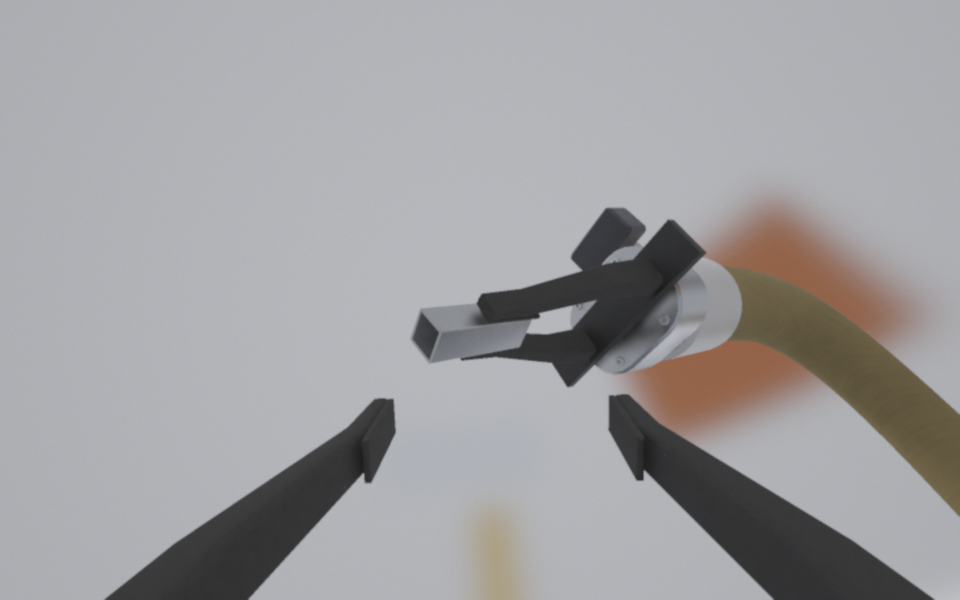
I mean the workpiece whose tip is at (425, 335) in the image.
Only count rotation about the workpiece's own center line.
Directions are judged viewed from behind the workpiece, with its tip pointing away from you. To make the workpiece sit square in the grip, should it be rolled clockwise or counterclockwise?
counterclockwise
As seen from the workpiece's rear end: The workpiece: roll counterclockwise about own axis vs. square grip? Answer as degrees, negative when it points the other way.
-14
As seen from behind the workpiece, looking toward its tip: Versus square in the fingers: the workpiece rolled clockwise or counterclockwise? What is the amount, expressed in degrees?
14° clockwise
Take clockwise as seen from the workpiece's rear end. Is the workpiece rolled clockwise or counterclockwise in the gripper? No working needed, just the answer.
clockwise
